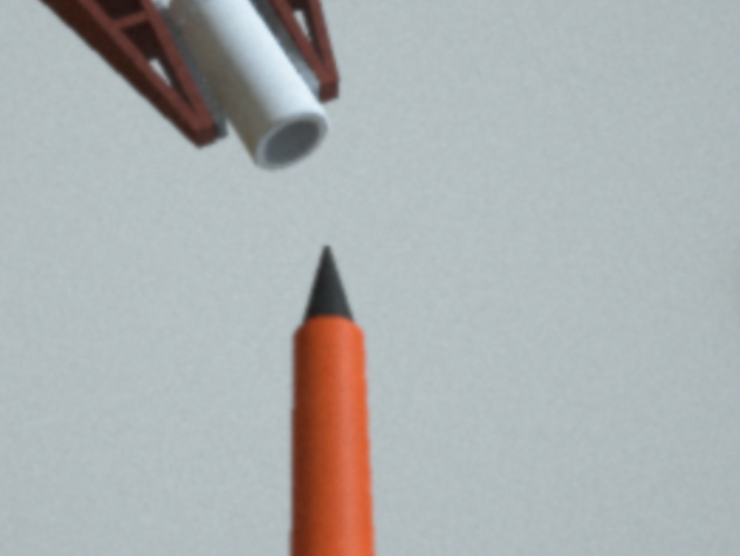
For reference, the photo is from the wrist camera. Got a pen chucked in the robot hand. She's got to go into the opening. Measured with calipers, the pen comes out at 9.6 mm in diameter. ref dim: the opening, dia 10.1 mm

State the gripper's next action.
Swing the pen's rear end 22° to the right and 21° further from the camera, pivoting on its leading end. Shift the pen 4.0 mm to the right and 6.0 mm further from the camera. Then push it straight in.
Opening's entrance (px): (291, 142)
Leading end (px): (326, 247)
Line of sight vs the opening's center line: 58°
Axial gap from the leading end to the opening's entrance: 22.1 mm
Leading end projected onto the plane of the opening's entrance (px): (259, 138)
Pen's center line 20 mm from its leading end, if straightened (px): (396, 359)
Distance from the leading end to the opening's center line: 7.3 mm
